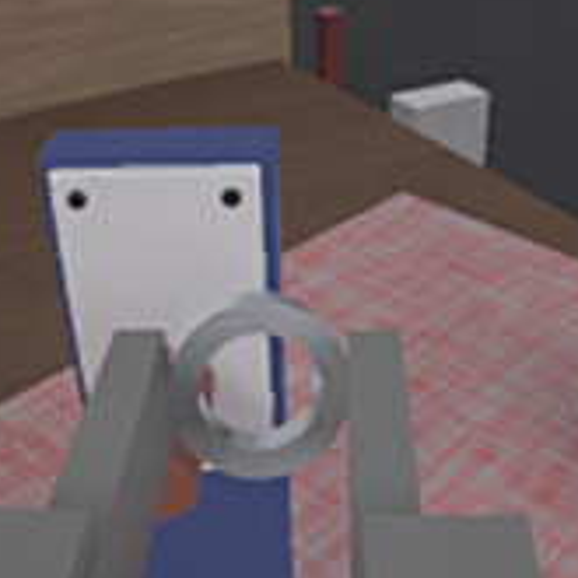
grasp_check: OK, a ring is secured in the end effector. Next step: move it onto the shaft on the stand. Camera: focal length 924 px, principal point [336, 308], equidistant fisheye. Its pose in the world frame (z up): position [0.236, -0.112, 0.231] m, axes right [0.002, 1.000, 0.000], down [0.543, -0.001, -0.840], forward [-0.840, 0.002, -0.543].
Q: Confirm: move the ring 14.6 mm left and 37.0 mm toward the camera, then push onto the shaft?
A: Not yet. That move goes the wrong way. Tilt the ring's rear end 4° left and 21° away from the camera, pivoting on its leading end. Move the ring 14.6 mm left and 37.0 mm away from the camera. Then push it straight on.
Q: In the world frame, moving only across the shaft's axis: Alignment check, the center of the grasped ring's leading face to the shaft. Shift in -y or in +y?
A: -y
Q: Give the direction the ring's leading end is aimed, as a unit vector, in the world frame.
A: [-0.93, -0.15, -0.34]
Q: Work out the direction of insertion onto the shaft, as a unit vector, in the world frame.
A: [-1.00, 0.00, 0.00]
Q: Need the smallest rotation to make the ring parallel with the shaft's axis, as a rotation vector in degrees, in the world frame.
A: [0, 20, -9]
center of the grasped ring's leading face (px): [256, 377]
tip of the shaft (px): [149, 494]
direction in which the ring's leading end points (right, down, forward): [-0.16, -0.22, 0.96]
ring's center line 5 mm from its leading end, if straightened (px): [254, 397]
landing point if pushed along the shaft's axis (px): [259, 353]
